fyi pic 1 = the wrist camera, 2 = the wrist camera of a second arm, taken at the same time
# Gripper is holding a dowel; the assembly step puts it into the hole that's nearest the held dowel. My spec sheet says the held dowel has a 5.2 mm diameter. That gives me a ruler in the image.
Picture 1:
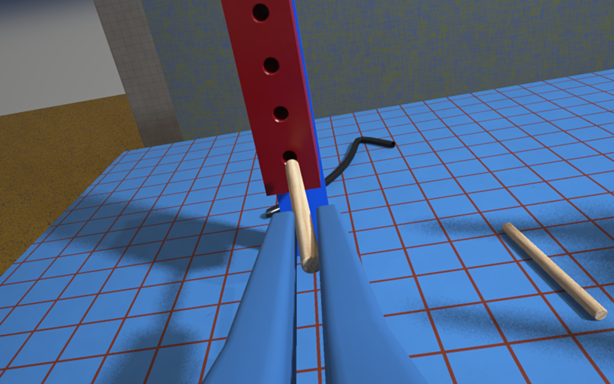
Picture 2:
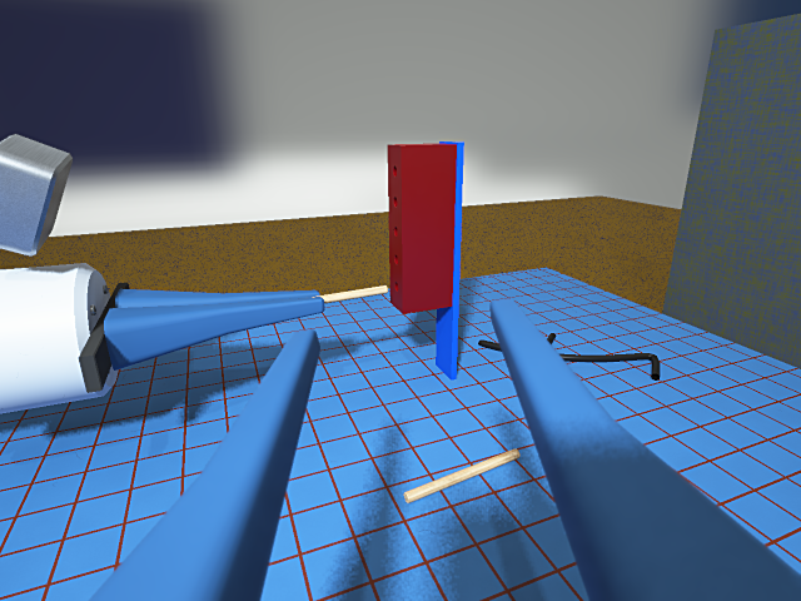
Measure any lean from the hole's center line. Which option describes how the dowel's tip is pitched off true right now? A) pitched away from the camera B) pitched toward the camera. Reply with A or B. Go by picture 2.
A

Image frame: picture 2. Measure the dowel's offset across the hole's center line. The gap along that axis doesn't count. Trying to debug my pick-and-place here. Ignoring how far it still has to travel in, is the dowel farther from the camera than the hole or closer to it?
Closer

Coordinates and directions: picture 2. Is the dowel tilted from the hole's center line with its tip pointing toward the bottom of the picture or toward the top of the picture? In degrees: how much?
1° up

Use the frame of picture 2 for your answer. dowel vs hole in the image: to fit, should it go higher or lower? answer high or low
high

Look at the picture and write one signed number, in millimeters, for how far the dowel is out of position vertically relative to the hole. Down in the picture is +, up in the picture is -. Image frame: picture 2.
+0.8 mm
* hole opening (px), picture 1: (289, 157)
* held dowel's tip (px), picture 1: (291, 165)
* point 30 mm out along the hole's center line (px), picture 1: (287, 191)
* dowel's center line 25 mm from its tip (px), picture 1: (297, 193)
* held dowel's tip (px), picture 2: (386, 289)
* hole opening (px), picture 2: (396, 286)
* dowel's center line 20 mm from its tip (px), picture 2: (357, 294)
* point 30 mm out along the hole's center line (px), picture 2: (351, 292)
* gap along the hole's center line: 7.4 mm
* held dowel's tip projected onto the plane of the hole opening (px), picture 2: (397, 288)
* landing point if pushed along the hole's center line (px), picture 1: (292, 158)
